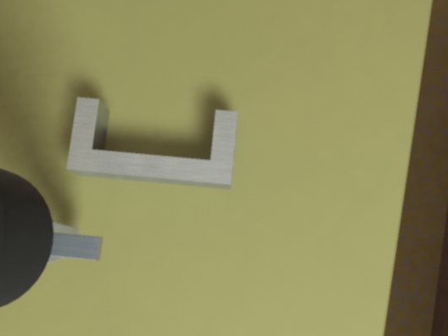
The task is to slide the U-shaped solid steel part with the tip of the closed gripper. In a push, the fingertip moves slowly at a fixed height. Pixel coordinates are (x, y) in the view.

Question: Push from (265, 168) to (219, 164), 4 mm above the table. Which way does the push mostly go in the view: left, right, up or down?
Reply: left

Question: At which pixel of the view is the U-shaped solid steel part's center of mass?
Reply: (154, 155)

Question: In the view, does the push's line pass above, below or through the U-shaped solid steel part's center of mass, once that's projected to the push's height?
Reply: Through it

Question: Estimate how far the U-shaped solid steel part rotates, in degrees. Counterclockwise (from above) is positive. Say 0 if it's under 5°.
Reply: 0
